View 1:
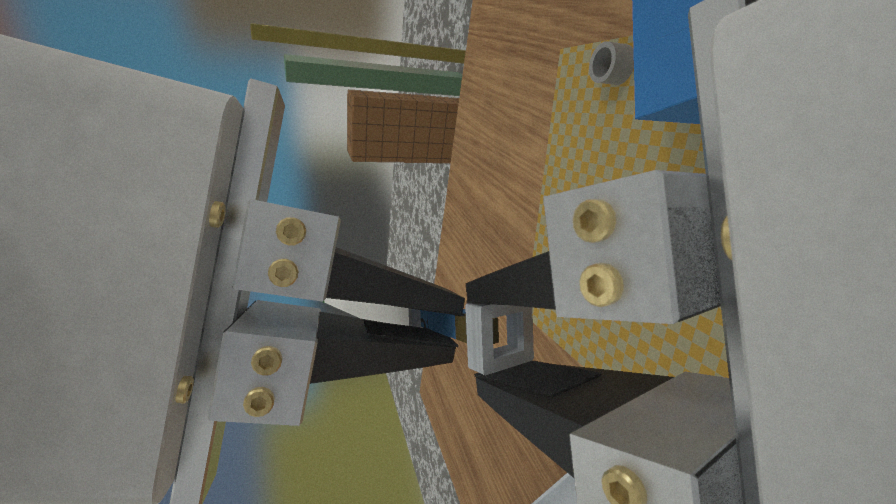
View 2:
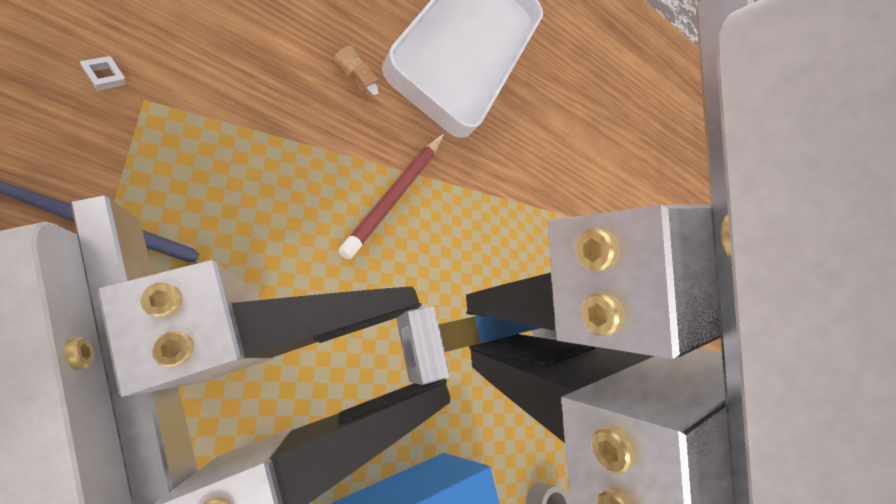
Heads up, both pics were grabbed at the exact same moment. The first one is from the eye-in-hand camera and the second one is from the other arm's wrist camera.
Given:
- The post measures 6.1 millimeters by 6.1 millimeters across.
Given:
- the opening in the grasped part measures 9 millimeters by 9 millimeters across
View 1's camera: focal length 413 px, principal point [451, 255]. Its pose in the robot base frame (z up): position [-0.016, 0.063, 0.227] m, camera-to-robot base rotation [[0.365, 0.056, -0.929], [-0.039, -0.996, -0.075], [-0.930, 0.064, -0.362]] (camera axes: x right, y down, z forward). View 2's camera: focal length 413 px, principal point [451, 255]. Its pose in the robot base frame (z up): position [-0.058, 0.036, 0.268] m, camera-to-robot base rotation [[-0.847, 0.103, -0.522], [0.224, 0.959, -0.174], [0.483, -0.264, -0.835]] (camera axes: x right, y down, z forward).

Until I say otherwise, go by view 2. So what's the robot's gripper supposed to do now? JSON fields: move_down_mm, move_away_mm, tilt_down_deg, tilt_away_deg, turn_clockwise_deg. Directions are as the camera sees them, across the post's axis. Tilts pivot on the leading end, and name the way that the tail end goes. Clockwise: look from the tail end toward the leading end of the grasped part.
{"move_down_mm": -0.5, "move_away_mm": -0.9, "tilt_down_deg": 0, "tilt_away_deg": 0, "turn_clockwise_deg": 0}
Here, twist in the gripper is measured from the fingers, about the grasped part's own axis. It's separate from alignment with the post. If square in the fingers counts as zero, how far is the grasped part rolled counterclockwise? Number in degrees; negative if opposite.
0
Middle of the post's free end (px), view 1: [488, 332]
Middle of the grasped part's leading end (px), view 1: [492, 329]
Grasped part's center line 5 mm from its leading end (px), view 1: [506, 334]
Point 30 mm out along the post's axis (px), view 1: [598, 366]
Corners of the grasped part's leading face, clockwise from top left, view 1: [464, 302], [514, 293], [516, 354], [467, 368]
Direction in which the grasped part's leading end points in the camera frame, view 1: [-0.56, -0.04, 0.83]
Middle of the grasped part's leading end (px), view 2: [433, 342]
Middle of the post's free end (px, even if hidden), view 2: [434, 339]
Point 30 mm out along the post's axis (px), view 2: [291, 374]
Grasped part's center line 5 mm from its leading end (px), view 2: [411, 347]
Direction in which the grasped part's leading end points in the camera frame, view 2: [0.93, -0.16, 0.33]
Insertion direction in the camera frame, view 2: [0.93, -0.16, 0.33]
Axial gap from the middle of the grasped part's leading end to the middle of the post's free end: 0.2 mm
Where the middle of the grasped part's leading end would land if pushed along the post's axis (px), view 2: [434, 342]
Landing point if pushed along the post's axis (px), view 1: [491, 329]
